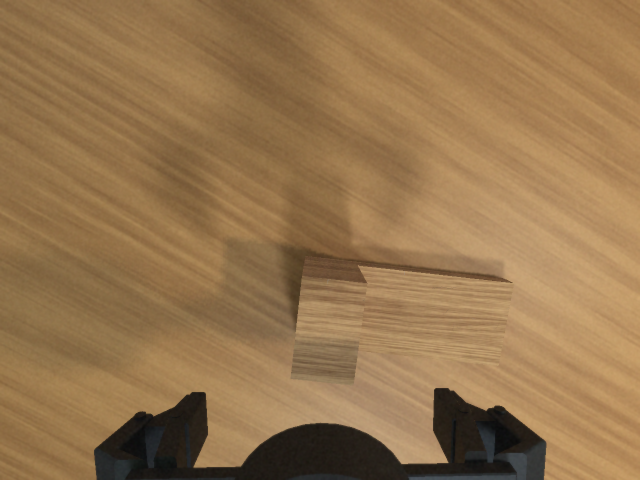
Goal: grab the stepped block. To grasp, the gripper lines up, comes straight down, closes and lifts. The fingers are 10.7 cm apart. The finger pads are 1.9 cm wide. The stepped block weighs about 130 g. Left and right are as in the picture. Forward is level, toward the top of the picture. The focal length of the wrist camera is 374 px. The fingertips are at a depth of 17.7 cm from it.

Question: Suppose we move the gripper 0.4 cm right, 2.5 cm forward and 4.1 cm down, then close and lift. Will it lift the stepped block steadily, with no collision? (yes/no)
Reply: yes
